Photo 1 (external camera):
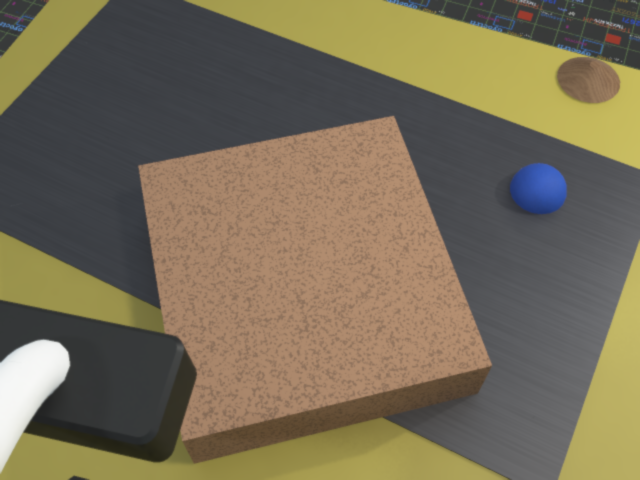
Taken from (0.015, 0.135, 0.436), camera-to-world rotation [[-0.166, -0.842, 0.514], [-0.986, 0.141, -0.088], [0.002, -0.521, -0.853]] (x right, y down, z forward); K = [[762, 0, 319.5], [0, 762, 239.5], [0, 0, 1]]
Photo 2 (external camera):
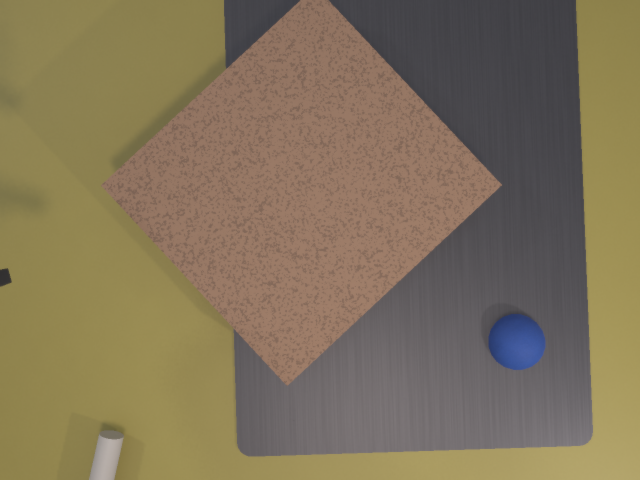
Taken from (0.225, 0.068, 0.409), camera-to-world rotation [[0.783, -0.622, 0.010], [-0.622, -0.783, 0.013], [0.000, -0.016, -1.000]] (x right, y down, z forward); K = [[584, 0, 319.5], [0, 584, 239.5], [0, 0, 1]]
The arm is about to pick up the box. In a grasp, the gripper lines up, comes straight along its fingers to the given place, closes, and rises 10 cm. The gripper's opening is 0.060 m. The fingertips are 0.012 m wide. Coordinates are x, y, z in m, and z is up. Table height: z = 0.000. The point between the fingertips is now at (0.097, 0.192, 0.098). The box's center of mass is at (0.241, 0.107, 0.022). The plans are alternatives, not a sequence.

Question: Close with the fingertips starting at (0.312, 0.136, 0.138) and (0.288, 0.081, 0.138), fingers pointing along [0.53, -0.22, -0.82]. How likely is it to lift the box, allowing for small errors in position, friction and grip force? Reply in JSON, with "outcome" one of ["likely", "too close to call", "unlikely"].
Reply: {"outcome": "unlikely"}

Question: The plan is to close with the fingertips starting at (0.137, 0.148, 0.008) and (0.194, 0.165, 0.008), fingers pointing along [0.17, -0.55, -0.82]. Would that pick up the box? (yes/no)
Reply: no
